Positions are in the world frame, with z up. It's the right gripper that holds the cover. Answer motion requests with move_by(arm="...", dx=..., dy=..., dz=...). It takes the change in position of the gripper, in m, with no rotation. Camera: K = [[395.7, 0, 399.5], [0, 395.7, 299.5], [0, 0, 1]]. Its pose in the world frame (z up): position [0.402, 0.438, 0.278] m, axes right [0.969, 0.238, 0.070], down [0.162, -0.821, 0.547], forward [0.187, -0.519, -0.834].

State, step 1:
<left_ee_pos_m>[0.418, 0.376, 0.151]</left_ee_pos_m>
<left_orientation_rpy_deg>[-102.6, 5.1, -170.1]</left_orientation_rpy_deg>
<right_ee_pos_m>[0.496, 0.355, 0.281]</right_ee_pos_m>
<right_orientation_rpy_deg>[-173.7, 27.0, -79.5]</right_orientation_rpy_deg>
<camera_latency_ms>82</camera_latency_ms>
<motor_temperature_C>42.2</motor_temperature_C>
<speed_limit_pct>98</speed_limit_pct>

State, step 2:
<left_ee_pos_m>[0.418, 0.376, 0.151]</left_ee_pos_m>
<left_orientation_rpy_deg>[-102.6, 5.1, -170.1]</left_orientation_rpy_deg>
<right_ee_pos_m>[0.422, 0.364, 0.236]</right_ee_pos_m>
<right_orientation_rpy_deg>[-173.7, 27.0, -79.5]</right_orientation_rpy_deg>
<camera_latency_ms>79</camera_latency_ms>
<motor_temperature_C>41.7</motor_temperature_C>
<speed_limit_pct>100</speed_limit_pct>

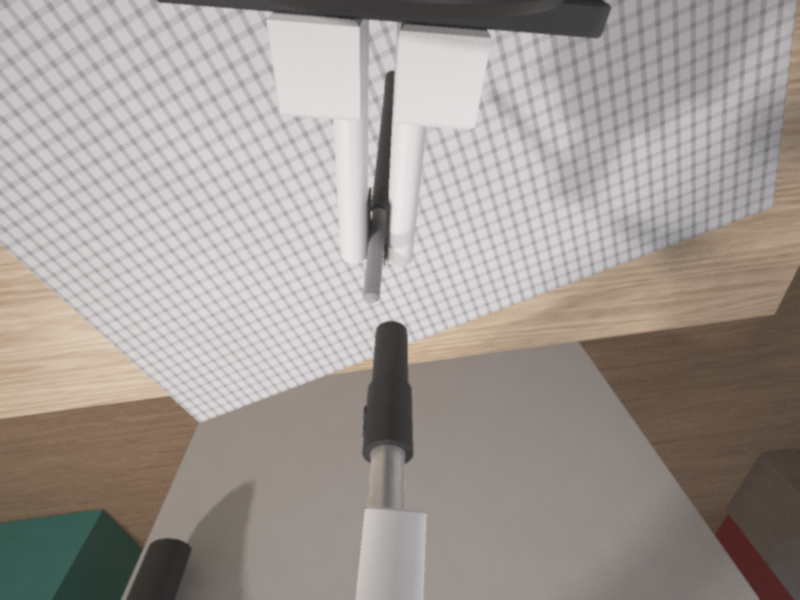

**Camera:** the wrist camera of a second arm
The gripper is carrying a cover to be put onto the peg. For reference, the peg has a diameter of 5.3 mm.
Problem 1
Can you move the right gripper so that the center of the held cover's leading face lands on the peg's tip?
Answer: move_by(arm="right", dx=-0.007, dy=0.004, dz=-0.008)
